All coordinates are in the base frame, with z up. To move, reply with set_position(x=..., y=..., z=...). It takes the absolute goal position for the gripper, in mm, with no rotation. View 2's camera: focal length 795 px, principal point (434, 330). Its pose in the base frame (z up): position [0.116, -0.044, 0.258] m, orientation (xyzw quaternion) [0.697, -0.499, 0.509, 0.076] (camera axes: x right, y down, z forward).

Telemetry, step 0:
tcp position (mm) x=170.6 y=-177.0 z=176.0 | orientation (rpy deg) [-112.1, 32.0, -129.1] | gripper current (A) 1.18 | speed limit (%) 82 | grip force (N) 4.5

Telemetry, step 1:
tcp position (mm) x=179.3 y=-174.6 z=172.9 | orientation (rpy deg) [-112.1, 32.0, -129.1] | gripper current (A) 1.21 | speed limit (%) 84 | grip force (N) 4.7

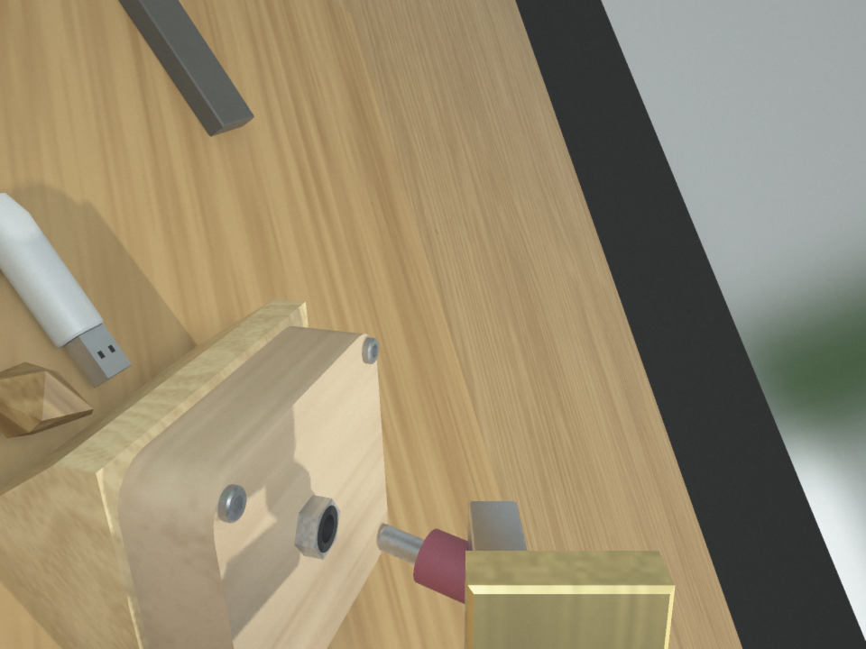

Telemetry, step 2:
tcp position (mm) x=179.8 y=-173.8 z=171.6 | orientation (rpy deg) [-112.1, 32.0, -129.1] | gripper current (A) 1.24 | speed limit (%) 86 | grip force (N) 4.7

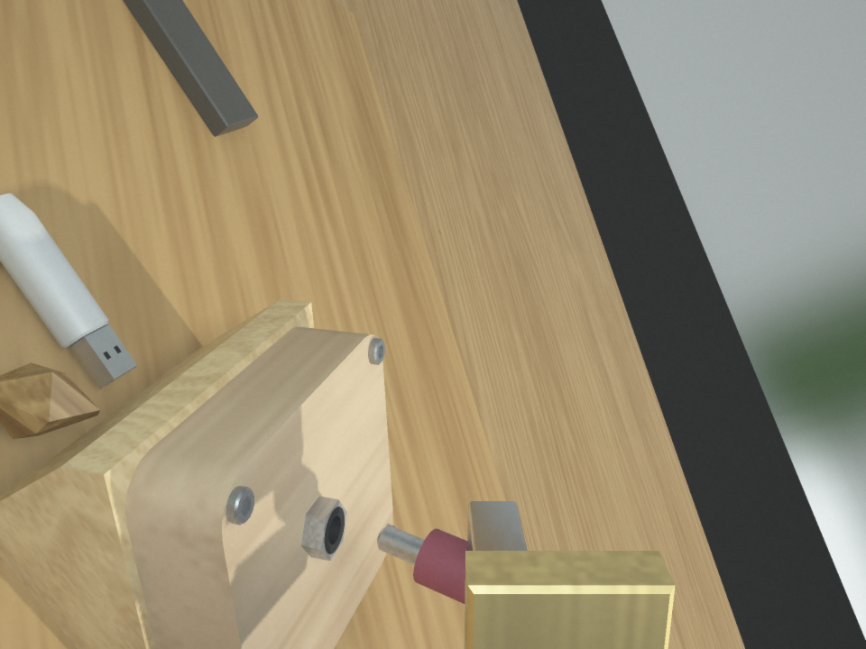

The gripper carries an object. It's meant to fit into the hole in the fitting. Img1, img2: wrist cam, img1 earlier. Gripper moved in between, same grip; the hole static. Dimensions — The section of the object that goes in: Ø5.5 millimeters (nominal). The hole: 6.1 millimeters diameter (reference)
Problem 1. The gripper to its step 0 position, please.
set_position(x=170.6, y=-177.0, z=176.0)

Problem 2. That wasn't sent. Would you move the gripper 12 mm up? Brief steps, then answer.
Now at x=179.8 y=-173.8 z=171.6
Move by x=0.0 y=0.0 z=12.0
x: 179.8 + 0.0 = 179.8
y: -173.8 + 0.0 = -173.8
z: 171.6 + 12.0 = 183.6
Answer: set_position(x=179.8, y=-173.8, z=183.6)
